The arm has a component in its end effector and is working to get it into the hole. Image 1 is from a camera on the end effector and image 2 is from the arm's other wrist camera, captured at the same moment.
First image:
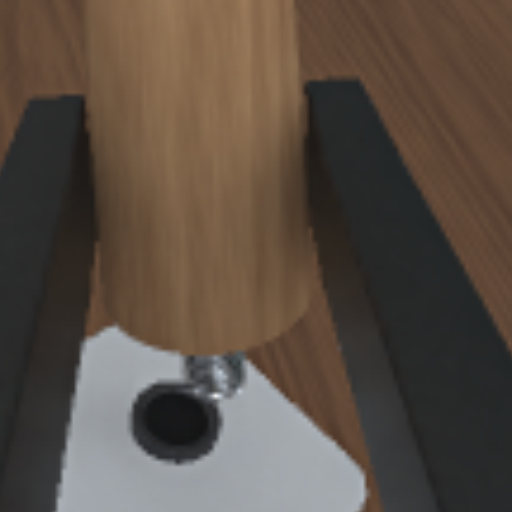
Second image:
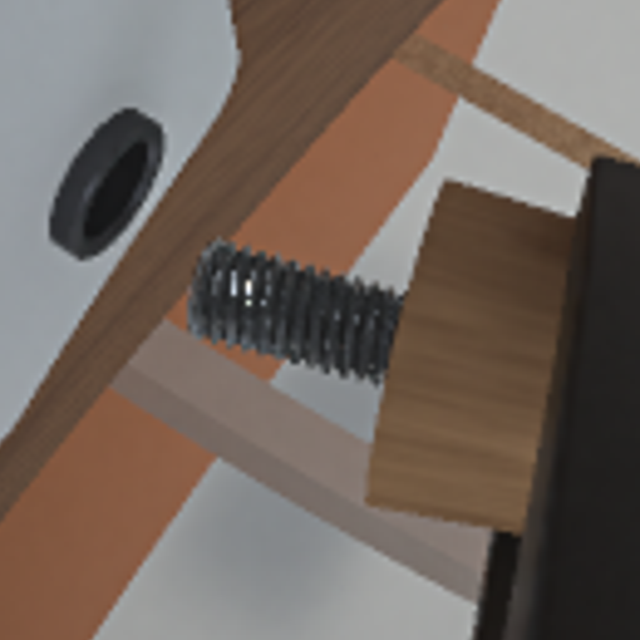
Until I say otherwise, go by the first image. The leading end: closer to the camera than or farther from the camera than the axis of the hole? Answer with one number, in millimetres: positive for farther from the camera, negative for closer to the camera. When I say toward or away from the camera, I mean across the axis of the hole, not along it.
1
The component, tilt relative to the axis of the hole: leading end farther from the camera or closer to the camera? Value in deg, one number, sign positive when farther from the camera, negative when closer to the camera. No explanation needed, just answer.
-6.4
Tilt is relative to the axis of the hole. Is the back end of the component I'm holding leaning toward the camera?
No.
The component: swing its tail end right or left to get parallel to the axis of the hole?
Right
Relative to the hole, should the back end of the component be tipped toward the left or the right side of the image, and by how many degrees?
Toward the right side, 14.5 degrees
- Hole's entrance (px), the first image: (177, 415)
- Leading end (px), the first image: (214, 379)
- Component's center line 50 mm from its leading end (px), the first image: (195, 108)
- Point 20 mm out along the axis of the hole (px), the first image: (196, 343)
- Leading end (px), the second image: (203, 286)
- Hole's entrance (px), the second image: (121, 193)
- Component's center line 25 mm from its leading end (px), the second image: (456, 354)
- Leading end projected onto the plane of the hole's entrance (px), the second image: (112, 228)
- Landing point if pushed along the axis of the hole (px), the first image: (203, 417)
